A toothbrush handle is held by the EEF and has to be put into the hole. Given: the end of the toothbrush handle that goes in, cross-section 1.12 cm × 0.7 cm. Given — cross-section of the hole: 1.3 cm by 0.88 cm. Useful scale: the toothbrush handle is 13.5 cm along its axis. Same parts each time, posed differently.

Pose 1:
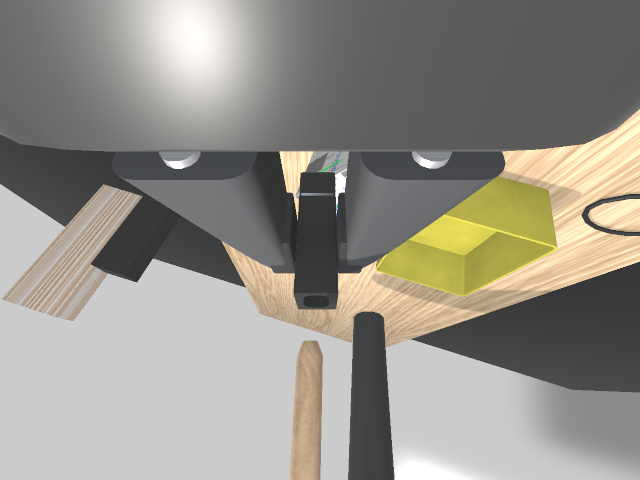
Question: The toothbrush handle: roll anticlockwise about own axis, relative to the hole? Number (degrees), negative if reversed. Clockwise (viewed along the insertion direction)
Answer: -13
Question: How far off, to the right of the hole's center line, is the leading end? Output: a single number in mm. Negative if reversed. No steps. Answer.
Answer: -1.7
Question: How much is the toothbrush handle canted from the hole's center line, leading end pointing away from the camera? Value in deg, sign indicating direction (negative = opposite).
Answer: -1
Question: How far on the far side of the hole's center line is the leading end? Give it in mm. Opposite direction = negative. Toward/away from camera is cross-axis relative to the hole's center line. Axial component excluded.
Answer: +1.7
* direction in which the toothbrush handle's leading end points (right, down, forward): [0.02, -0.88, 0.47]

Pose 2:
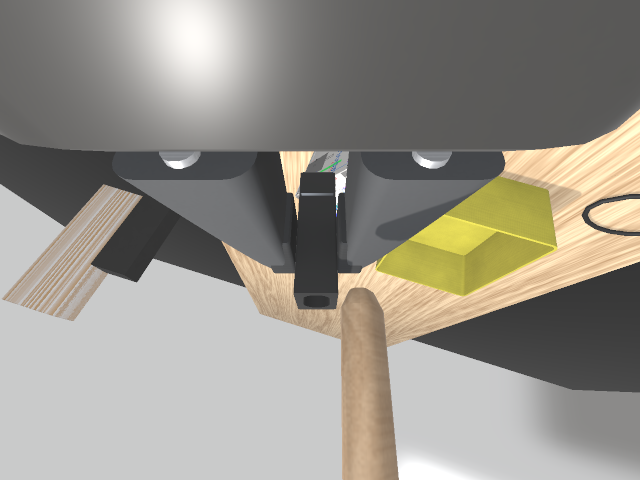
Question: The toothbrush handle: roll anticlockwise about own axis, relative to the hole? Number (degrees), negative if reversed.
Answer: +36
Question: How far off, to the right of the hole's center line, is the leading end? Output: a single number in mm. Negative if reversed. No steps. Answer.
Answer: +11.8
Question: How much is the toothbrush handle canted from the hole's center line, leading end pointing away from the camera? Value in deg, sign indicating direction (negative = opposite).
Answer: +1
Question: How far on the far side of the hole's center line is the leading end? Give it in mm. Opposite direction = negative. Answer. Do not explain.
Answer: -26.3
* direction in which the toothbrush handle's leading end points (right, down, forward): [0.02, -0.87, 0.49]

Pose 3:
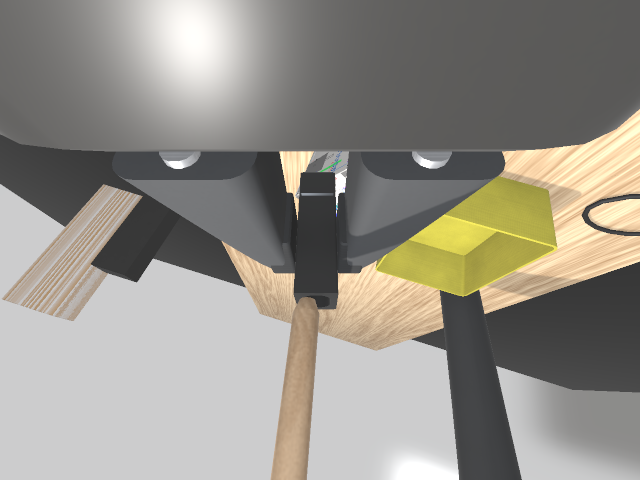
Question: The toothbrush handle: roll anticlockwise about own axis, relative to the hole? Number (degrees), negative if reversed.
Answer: -4
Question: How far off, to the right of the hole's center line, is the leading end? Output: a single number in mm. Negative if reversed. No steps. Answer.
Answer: -2.7
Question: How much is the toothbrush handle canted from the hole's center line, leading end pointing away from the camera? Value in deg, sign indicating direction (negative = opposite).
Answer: +5
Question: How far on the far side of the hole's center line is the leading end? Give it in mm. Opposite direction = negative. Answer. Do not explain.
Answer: -10.4
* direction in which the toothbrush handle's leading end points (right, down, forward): [0.06, -0.83, 0.56]

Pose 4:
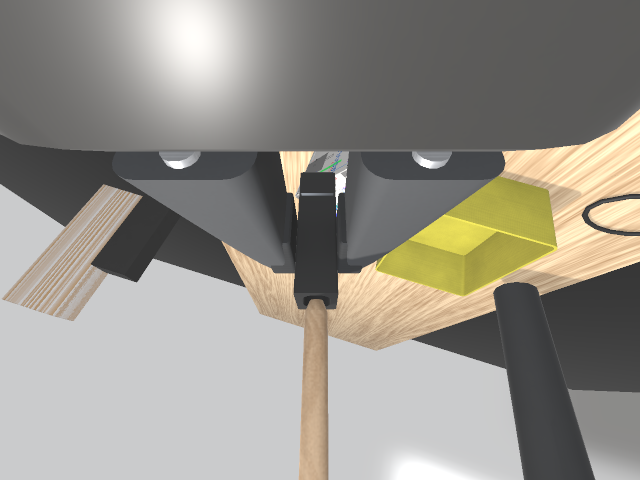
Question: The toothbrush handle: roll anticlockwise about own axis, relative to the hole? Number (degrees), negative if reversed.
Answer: 0
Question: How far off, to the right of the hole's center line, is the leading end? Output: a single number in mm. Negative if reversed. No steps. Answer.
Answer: 0.0
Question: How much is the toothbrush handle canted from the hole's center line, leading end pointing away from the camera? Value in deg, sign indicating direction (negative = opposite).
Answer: 0
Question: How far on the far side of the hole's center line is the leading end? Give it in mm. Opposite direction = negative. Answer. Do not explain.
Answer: 0.0
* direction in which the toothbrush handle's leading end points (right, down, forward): [0.00, -0.87, 0.49]

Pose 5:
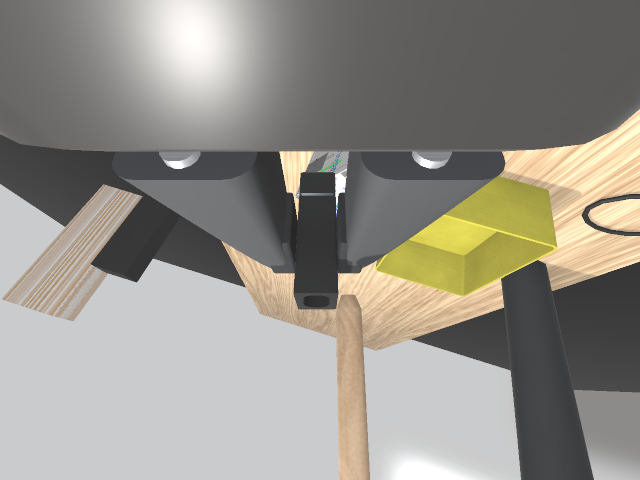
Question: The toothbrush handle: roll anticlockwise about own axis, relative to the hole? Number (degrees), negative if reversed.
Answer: 0
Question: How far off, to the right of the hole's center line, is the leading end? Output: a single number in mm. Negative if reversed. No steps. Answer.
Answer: +9.6
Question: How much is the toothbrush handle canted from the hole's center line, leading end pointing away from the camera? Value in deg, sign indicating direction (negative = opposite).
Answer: -8
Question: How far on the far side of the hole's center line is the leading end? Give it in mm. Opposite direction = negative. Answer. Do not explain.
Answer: -6.9
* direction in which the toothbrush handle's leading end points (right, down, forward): [0.00, -0.93, 0.36]

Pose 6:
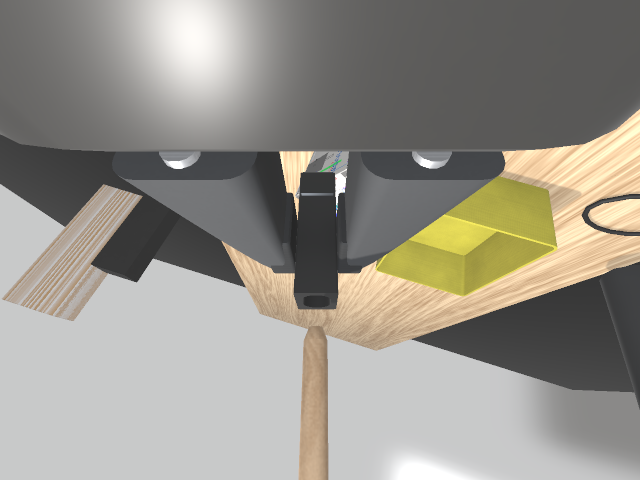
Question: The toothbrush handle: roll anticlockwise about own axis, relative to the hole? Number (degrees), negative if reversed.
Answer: 0
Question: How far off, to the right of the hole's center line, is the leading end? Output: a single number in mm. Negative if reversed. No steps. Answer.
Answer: -0.1
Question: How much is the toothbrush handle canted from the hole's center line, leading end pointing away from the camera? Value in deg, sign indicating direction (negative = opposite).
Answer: 0
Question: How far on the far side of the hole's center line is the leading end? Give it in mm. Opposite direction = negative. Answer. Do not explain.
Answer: 0.0
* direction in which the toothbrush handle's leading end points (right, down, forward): [0.00, -0.87, 0.49]
